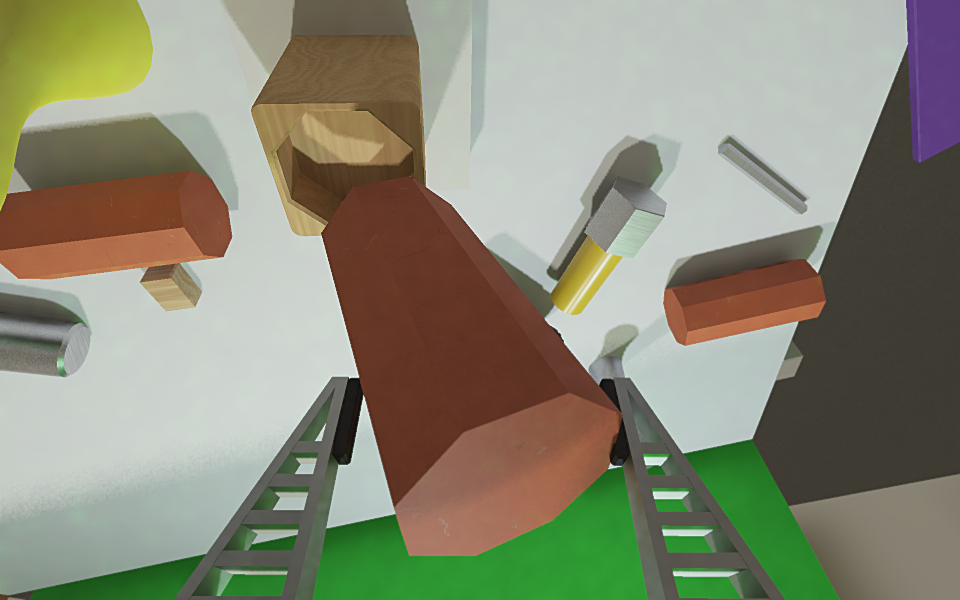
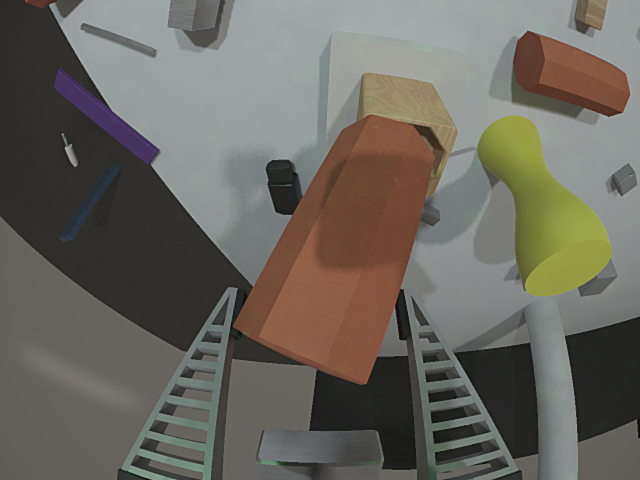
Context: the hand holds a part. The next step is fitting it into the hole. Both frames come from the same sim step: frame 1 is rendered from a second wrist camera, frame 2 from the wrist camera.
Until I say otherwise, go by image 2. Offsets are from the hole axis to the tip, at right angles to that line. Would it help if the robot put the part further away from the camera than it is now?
Yes
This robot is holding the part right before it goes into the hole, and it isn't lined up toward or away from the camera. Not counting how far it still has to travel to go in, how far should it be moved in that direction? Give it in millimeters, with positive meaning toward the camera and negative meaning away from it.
-14.6 mm
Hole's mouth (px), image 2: (403, 159)
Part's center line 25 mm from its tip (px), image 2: (366, 203)
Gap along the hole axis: 15.9 mm
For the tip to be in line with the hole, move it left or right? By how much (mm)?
7.3 mm right
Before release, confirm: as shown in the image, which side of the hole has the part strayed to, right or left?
Left
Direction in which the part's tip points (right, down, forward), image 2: [0.39, -0.81, 0.44]
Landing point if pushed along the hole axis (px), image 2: (383, 134)
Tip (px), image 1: (393, 241)
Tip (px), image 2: (385, 156)
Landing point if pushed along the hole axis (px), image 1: (394, 208)
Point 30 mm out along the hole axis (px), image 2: (410, 205)
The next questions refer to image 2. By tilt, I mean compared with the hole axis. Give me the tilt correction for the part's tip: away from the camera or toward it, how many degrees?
Away from the camera, 3°
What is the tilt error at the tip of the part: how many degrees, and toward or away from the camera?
3° toward the camera
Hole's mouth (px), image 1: (349, 176)
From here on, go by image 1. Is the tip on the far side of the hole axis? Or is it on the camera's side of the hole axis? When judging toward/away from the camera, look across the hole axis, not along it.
Far side
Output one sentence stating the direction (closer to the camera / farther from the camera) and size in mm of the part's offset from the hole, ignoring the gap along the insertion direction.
The part is 8.6 mm farther from the camera.
